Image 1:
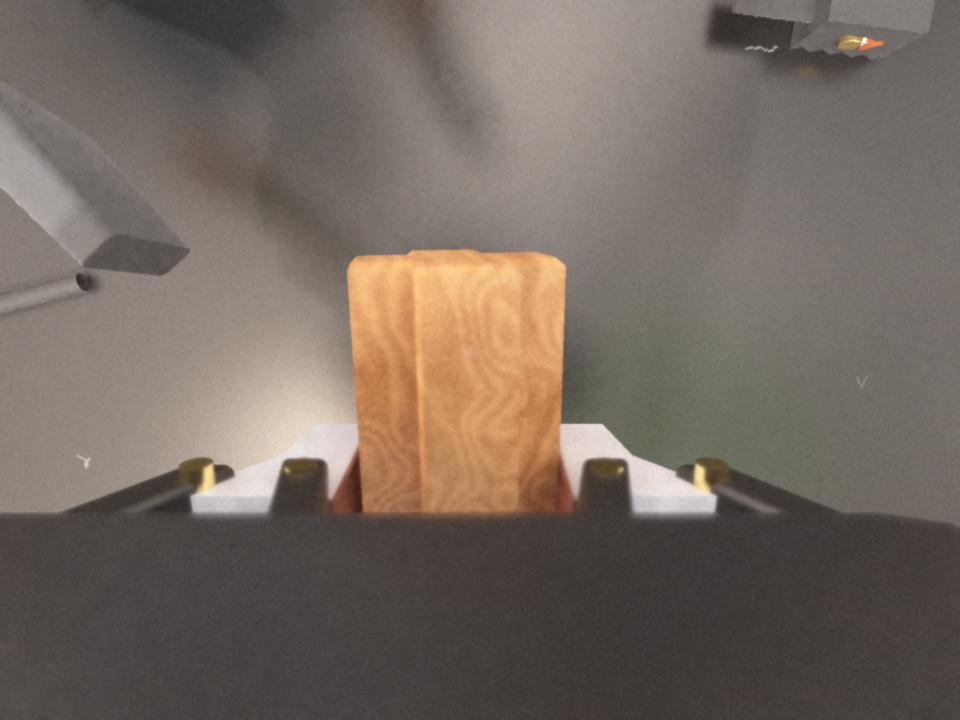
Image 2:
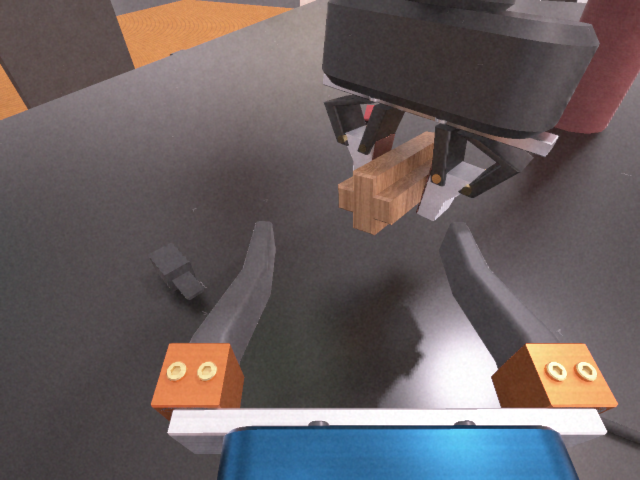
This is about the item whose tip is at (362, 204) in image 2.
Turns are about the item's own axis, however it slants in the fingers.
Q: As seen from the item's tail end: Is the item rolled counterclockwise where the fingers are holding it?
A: No

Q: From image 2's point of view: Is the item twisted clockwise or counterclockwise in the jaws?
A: Counterclockwise

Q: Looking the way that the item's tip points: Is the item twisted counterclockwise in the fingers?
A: No

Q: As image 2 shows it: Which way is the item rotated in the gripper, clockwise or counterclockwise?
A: Counterclockwise

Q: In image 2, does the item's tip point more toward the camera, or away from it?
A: Toward
